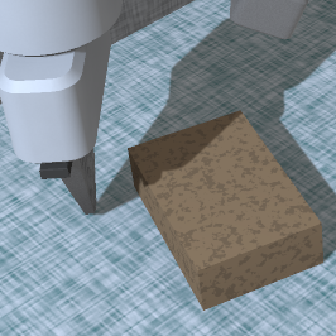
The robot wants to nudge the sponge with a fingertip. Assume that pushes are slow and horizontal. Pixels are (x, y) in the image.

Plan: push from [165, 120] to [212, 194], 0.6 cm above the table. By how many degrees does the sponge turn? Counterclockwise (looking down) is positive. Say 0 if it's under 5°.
0
